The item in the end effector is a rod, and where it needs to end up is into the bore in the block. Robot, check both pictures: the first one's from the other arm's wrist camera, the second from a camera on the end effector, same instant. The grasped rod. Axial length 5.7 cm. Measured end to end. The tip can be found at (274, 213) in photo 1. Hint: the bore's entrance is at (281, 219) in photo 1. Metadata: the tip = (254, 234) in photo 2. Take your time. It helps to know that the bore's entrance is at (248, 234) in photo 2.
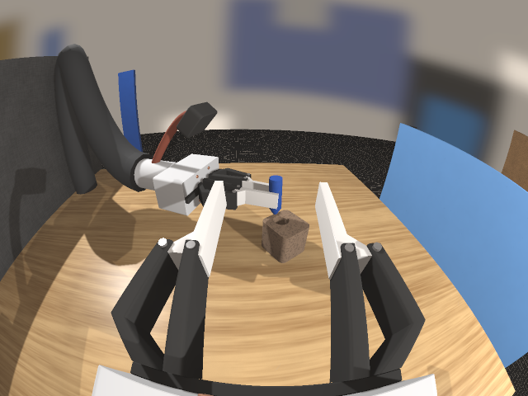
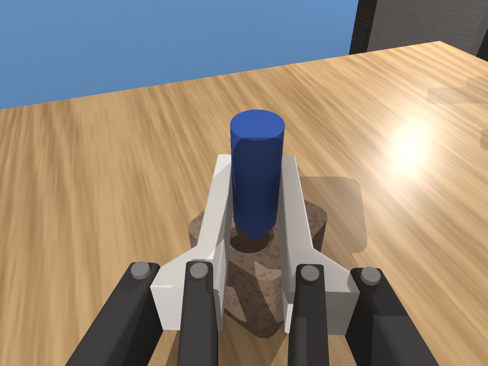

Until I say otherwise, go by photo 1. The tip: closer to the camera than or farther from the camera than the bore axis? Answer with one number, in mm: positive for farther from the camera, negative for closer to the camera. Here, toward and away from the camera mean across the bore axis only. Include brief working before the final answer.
Photo 1: tip at (274, 213), bore at (281, 219)
Photo 2: tip at (254, 234), bore at (248, 234)
Let g be the gap along the axis, d the offset away from photo 1's camera, and s the offset to the right in photo 1
s ≈ -10.0 mm
In photo 1 it looks 8.1 mm out along the axis: 0.81 g + 0.59 d + 0.01 s = 8.1
In photo 2 it looks 2.5 mm across the axis (right is positive): -0.99 d - 0.13 s = 2.5
Solving: g = 11.0 mm, d = -1.2 mm
Answer: -1.2
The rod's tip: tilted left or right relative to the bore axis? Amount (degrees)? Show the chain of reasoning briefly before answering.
Tip at (274, 213)
50 mm back along its center line: (275, 182)
If it were straight, that would be at (277, 182)
The difference has a component of 2.0 px left
At about 0.75 px/mm, that's 2.0 / 0.75 = 2.7 mm
Its back end leans asin(2.7 / 50) = 3° that way, so its tip points right
Answer: 3° right
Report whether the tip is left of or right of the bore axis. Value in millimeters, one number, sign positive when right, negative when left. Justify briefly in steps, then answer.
Tip at (274, 213), bore at (281, 219)
Gap along the axis ≈ 11.0 mm
Pushed straight in, it lands at (274, 219)
Its miss has a component of 6.7 px left
Scale that way ≈ 0.68 px/mm
Offset = 6.7 / 0.68 = 9.9 mm
Answer: -9.9
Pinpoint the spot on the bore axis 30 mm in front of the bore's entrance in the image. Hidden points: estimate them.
(283, 202)
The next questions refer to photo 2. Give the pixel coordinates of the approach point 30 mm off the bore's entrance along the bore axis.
(248, 186)
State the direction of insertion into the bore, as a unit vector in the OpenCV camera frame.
[0.01, 0.76, 0.64]
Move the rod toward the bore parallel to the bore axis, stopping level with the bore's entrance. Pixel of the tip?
(254, 250)
